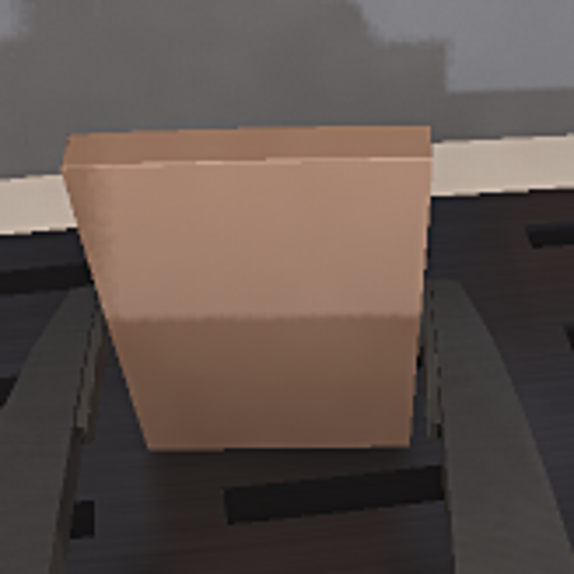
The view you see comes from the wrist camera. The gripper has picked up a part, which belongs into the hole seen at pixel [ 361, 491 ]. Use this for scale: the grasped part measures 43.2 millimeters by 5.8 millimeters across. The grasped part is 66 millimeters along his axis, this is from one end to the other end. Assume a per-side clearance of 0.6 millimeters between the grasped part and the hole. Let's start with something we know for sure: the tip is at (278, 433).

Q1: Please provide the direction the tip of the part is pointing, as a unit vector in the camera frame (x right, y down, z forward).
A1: [0.00, 0.60, 0.80]
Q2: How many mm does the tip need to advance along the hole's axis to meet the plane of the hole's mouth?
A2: 2 mm
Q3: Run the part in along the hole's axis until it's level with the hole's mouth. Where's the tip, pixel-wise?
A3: (278, 440)
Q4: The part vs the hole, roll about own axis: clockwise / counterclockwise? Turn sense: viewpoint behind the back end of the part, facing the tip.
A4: Clockwise
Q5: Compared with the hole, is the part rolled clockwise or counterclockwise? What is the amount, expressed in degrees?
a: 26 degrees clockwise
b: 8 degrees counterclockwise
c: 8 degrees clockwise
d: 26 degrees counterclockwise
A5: c
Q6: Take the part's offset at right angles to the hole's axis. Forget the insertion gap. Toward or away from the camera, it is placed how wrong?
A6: Too far away from the camera
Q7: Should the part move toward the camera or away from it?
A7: toward
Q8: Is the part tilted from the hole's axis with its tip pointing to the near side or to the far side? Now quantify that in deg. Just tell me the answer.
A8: 7 degrees to the far side
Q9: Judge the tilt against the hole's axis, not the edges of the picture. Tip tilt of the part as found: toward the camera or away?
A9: As found, the tip is tilted 7° away from the camera.
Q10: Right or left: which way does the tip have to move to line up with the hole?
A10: Right
